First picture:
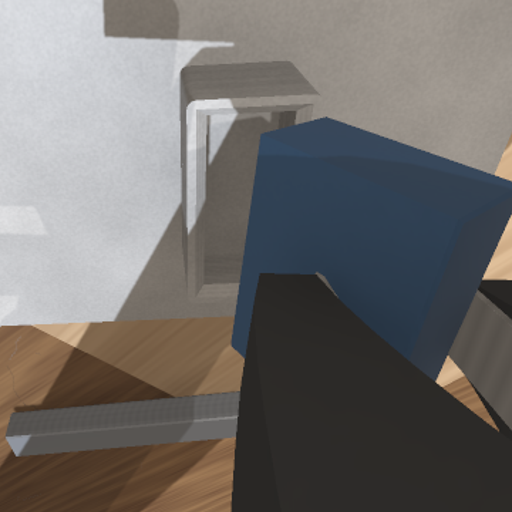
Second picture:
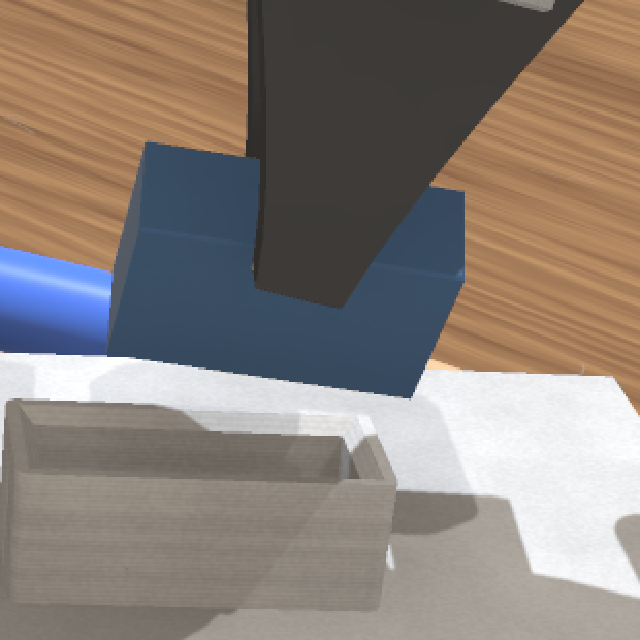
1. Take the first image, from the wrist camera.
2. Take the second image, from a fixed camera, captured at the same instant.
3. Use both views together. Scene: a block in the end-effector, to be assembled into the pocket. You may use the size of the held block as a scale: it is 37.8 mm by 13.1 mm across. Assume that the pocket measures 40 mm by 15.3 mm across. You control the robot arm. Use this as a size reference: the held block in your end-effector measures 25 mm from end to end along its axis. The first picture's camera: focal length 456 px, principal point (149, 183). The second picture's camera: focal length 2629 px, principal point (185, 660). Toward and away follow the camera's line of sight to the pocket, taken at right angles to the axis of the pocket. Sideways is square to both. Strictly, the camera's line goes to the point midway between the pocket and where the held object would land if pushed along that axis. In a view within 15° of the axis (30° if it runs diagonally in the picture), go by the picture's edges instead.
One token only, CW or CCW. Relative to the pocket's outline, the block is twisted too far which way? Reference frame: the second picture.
CW
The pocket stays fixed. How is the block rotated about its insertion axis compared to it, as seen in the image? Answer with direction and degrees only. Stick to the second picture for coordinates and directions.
clockwise 5.5 degrees
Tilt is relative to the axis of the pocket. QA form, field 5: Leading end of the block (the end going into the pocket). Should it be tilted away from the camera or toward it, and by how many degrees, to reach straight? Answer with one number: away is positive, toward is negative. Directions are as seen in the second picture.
-32.1°
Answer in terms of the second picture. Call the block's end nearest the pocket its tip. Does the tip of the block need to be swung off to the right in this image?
Yes.
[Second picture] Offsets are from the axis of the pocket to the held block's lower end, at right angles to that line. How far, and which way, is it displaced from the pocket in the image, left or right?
6 mm right
